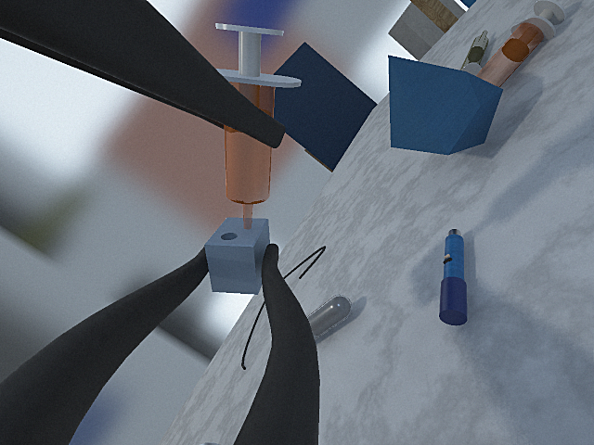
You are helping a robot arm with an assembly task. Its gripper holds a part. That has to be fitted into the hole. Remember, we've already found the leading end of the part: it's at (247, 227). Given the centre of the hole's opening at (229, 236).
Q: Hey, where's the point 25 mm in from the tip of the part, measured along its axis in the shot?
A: (248, 177)
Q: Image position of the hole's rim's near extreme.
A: (229, 240)
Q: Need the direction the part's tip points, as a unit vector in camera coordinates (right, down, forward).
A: [-0.09, 0.86, 0.51]
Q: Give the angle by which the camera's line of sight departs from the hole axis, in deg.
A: 64
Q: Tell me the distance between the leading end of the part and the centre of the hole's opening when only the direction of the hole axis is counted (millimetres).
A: 0.4
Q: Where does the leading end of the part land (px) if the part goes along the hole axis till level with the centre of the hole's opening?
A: (247, 228)
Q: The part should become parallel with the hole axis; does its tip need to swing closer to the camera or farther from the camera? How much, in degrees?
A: 7 degrees closer
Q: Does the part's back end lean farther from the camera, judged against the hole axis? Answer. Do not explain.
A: No
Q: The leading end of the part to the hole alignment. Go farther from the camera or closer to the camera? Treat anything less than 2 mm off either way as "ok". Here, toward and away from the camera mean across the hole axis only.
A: Closer
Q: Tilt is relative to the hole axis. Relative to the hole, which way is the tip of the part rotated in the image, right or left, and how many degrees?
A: Left, 5 degrees
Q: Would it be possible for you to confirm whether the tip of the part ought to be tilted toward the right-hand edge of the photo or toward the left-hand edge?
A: It ought to be tilted toward the right-hand edge.
